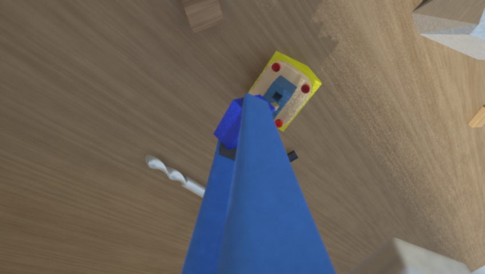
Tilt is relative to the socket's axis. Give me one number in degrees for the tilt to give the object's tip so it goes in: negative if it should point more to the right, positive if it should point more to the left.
+18°

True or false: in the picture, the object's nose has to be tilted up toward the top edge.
True

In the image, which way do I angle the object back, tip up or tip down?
Tip up

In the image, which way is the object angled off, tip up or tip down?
Tip down

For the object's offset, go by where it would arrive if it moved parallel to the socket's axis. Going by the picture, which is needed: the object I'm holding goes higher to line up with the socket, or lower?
higher
